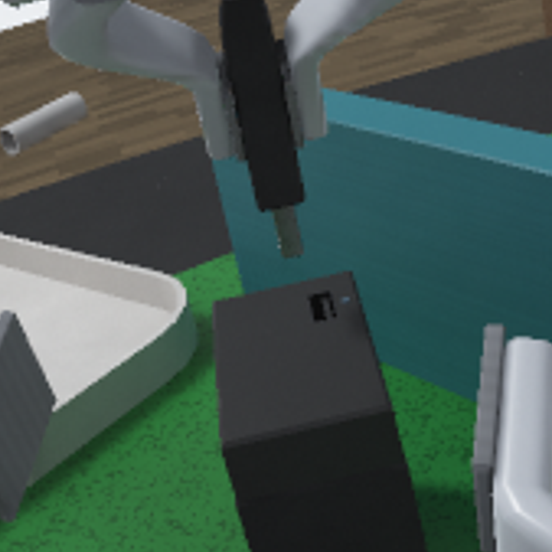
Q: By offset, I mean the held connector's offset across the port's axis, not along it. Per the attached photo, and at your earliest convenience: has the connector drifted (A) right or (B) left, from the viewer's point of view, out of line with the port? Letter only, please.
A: B

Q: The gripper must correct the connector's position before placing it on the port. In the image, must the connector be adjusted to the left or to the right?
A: To the right

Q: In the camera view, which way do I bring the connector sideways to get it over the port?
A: To the right

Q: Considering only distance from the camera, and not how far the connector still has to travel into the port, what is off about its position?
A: It is too close to the camera

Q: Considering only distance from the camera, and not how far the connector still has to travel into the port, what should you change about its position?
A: Move it farther from the camera

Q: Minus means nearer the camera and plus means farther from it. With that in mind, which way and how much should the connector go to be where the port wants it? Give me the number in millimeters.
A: +2.7 mm
